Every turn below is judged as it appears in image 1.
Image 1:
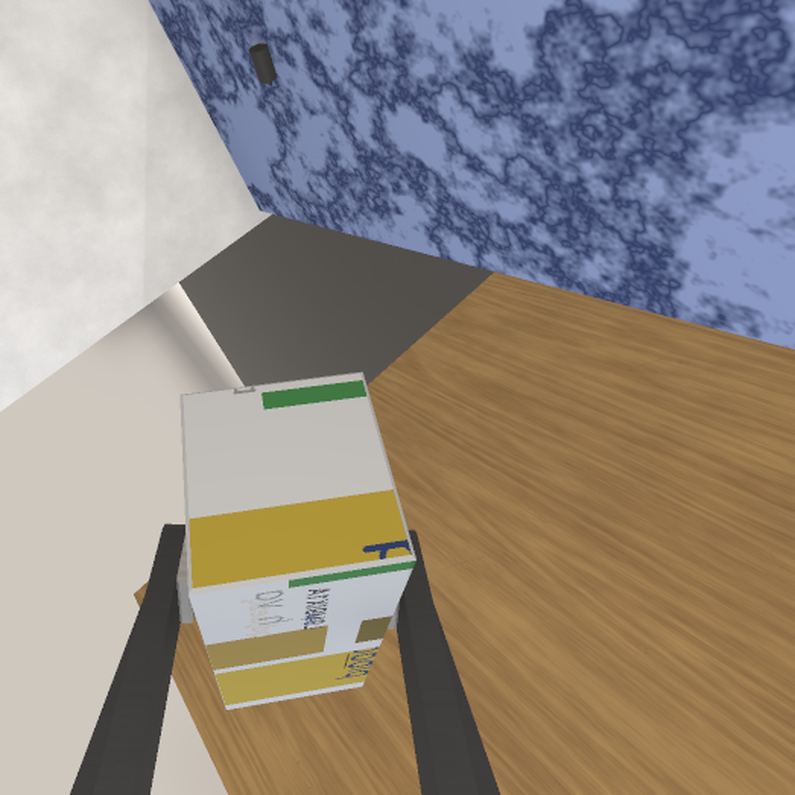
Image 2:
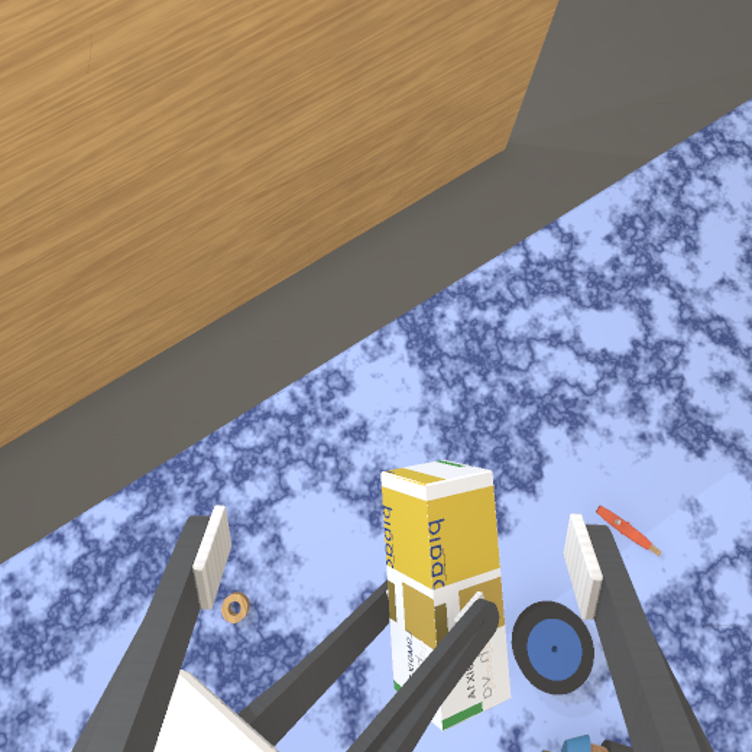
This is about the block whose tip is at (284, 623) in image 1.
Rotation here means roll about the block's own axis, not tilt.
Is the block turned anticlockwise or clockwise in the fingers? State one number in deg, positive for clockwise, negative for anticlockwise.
-10
